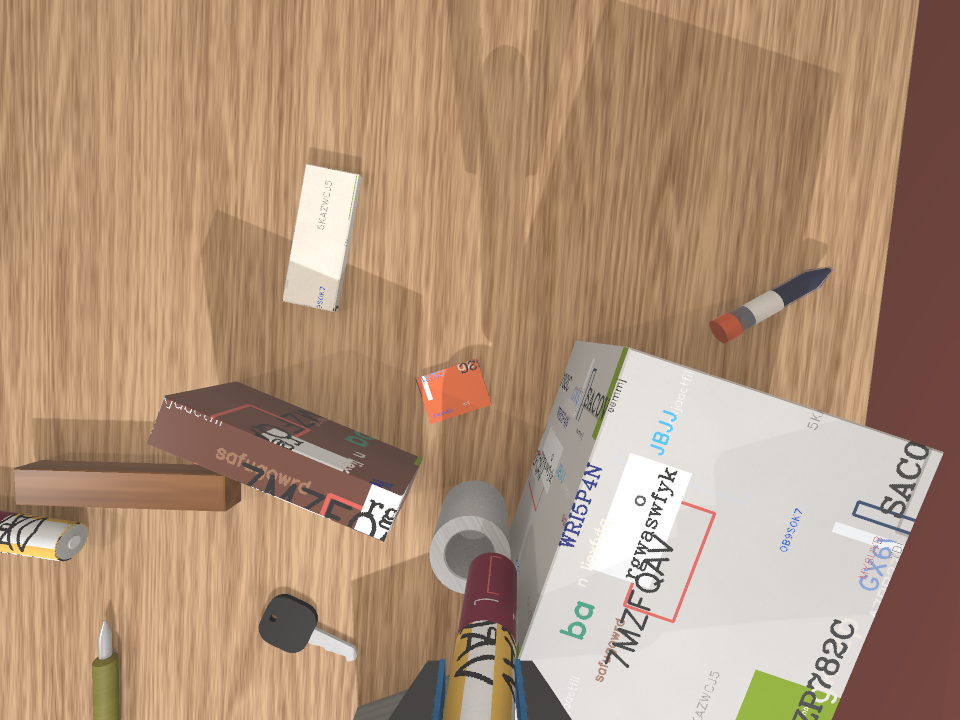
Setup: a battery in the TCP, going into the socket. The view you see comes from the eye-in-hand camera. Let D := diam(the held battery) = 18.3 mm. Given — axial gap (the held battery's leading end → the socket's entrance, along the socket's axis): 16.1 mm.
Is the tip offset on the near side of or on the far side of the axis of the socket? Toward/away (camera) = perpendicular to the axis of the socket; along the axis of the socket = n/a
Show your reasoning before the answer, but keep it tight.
Tip at (492, 573), socket at (469, 555)
Gap along the axis ≈ 16.1 mm
Pushed straight in, it lands at (492, 552)
Its miss has a component of 4.6 px to the near side
Scale that way ≈ 2.36 px/mm
Offset = 4.6 / 2.36 = 1.9 mm
So: Near side
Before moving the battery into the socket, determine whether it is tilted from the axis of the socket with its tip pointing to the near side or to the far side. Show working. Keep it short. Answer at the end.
Tip at (492, 573)
50 mm back along its center line: (480, 701)
If it were straight, that would be at (492, 677)
The difference has a component of 26.9 px to the far side
At about 3.59 px/mm, that's 26.9 / 3.59 = 7.5 mm
Its tail end leans asin(7.5 / 50) = 9° that way, so its tip points to the near side
So: Near side
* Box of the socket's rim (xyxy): [445, 531, 494, 579]
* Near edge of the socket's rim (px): (471, 531)
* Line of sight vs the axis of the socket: 28 degrees
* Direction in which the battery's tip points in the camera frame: [0.09, -0.21, 0.97]
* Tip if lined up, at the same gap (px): (467, 576)
